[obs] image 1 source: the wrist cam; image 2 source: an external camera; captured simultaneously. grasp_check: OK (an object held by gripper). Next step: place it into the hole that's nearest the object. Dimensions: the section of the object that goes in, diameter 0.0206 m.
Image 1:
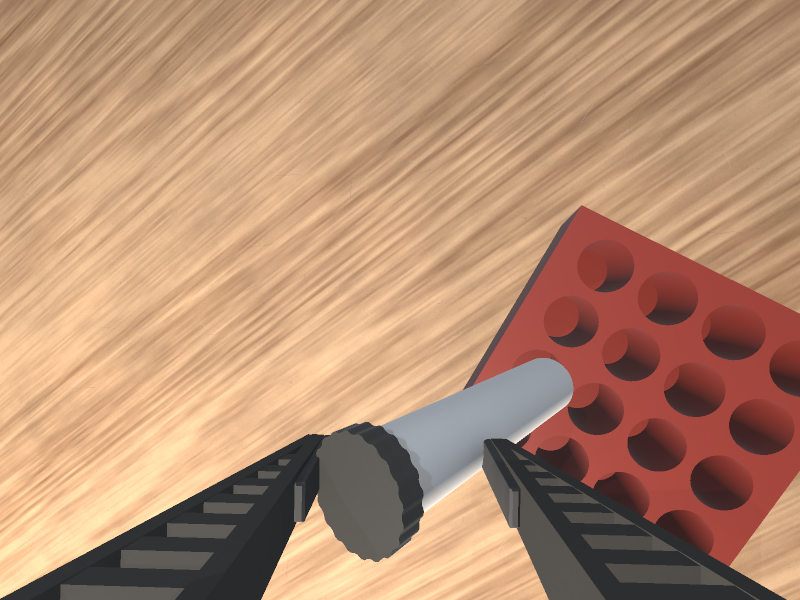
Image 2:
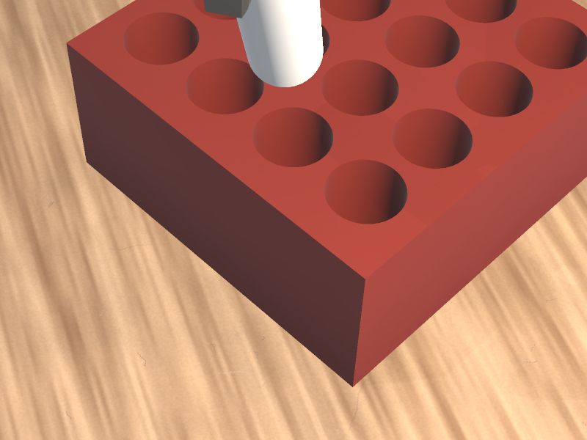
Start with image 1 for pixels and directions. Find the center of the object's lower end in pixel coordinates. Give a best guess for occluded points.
[546, 383]

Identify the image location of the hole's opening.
[537, 375]

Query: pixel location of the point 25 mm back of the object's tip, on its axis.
[519, 399]

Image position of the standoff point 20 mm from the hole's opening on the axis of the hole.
[542, 384]

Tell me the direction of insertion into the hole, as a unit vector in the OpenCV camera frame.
[0.22, -0.02, 0.98]

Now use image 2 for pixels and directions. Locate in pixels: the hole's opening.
[292, 136]

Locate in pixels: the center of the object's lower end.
[285, 51]

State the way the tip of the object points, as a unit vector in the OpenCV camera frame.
[0.05, 0.19, 0.98]

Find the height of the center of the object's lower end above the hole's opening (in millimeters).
33.1

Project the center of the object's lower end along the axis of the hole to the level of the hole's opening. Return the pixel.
[283, 134]

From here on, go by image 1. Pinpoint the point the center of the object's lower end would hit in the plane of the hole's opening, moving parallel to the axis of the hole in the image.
[537, 368]

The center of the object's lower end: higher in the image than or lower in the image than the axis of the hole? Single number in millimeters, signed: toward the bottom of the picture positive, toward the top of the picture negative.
-2.9

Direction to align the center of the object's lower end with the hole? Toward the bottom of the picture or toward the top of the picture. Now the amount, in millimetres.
2.9 mm down

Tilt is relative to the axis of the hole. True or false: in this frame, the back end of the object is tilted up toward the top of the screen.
False

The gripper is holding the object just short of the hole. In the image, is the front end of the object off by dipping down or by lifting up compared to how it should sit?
up

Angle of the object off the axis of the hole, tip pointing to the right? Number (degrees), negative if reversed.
27.5
